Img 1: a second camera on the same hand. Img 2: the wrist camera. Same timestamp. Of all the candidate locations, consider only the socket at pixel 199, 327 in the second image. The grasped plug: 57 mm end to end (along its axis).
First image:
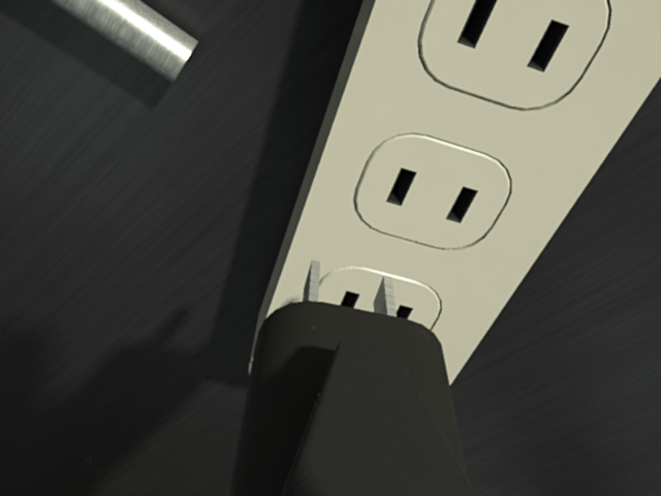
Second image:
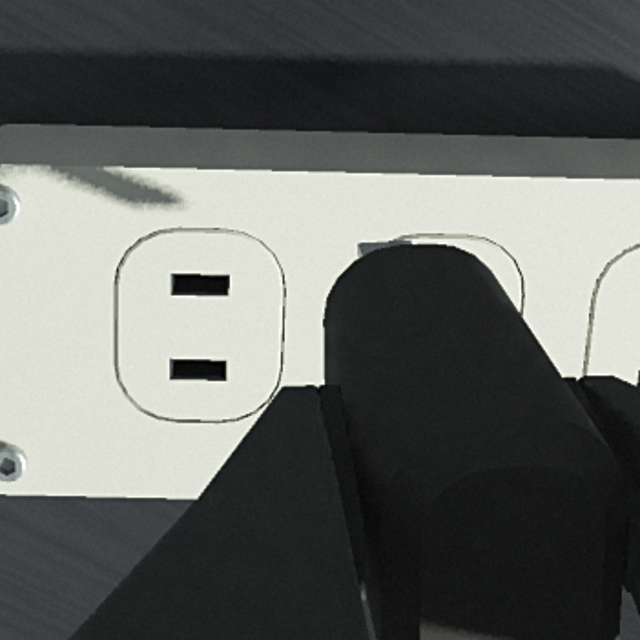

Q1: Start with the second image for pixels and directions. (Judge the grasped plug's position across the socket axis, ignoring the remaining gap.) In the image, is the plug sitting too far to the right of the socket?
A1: Yes

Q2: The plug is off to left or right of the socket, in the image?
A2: Right

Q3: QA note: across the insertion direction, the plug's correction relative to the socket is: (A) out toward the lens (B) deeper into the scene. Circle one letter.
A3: B

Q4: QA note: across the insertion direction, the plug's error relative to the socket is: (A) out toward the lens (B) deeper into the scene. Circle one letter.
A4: A

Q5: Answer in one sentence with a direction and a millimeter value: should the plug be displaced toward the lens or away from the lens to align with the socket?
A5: It should be displaced 10.8 mm away from the lens.

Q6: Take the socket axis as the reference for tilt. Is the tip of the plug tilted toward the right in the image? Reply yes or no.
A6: no

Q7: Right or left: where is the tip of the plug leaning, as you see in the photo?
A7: left

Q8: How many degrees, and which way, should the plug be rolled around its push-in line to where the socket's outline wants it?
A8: 4° clockwise.

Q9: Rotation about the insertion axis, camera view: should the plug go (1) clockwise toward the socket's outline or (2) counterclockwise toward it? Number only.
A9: 1

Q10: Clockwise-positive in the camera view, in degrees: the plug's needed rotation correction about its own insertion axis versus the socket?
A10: 4°
